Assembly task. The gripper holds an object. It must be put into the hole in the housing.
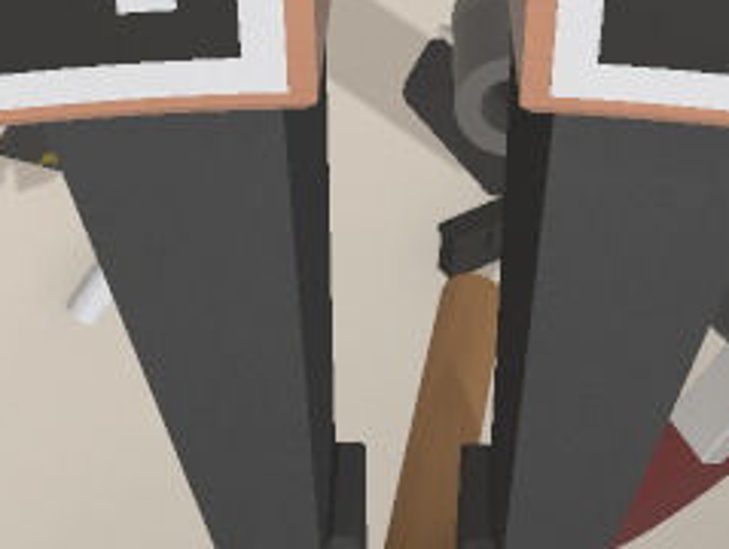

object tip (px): (472, 298)
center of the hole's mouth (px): (513, 107)
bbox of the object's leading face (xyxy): [440, 273, 504, 322]
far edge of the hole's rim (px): (515, 135)
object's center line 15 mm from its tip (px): (449, 415)
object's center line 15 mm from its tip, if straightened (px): (476, 408)
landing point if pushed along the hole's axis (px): (466, 147)

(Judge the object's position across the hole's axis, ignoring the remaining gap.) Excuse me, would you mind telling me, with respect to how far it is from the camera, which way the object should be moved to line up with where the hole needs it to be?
Nearer the camera

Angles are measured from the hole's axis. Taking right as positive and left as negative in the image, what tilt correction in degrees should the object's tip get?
-8.2°

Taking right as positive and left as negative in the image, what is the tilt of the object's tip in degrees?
8.2°

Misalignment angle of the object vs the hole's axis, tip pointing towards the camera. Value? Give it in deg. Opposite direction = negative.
2.7

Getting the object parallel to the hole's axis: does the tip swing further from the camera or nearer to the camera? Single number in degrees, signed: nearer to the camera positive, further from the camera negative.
-2.7
